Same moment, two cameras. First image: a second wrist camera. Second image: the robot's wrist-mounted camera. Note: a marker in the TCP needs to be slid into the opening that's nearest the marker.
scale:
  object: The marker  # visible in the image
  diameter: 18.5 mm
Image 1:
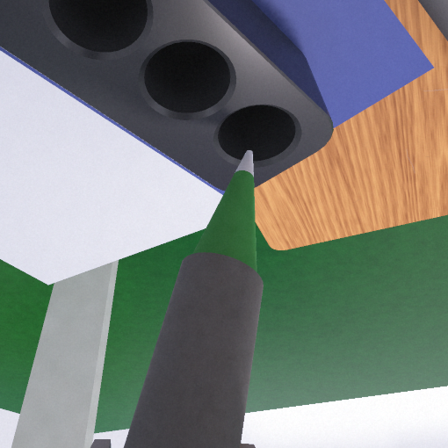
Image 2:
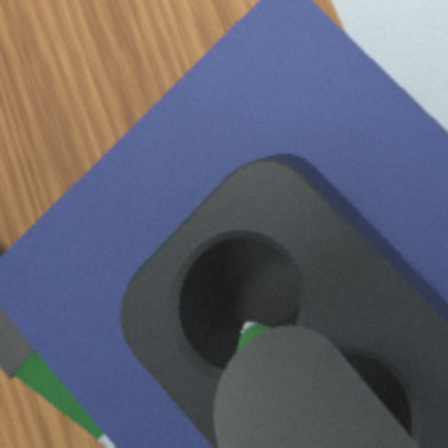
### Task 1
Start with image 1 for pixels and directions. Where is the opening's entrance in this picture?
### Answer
(256, 138)
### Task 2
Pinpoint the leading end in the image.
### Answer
(249, 152)
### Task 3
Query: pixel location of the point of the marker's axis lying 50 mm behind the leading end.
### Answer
(210, 321)
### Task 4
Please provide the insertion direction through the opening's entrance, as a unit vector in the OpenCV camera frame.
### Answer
[0.02, -0.68, 0.74]
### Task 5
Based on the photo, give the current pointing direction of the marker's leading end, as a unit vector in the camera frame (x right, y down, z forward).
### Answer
[0.29, -0.65, 0.70]
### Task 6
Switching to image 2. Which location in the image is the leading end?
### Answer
(248, 327)
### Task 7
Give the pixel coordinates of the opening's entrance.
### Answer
(238, 304)
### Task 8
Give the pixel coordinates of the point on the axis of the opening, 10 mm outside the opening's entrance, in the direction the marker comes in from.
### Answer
(228, 317)
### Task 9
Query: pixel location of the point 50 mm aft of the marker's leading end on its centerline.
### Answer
(298, 432)
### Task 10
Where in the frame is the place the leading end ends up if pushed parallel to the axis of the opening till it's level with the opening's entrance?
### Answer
(255, 316)
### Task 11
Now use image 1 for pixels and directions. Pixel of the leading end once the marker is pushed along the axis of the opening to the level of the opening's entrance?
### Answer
(246, 133)
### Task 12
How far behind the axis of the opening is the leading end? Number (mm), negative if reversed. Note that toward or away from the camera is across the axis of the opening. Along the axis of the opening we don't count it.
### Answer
-3
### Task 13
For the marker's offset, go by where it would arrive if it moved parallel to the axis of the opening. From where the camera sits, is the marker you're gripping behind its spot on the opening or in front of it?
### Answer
In front
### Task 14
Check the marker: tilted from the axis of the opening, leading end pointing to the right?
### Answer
yes
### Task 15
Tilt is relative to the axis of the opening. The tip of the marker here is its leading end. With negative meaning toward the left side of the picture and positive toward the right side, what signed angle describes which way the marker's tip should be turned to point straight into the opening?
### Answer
-15°
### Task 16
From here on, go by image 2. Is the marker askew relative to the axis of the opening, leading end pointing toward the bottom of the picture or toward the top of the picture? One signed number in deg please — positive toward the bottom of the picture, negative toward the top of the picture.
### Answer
0
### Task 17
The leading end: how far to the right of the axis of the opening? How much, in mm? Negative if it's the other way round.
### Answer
3
